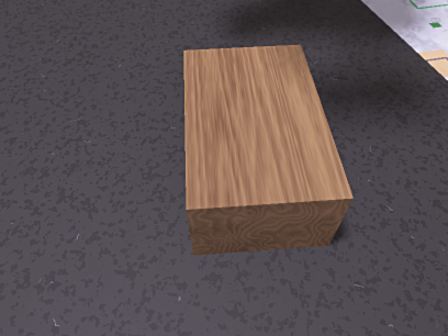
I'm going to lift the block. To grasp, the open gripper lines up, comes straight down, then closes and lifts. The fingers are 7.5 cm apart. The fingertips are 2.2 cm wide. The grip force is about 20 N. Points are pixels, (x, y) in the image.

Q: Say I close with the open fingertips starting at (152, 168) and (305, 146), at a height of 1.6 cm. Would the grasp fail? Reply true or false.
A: true
